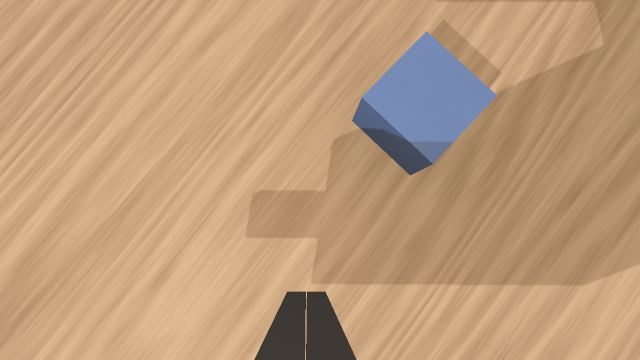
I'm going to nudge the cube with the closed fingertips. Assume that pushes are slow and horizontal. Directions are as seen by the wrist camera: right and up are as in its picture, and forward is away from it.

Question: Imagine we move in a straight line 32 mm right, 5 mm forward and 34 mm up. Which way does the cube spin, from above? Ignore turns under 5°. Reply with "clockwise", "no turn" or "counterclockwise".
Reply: counterclockwise

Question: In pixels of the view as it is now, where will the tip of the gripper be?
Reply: [438, 157]
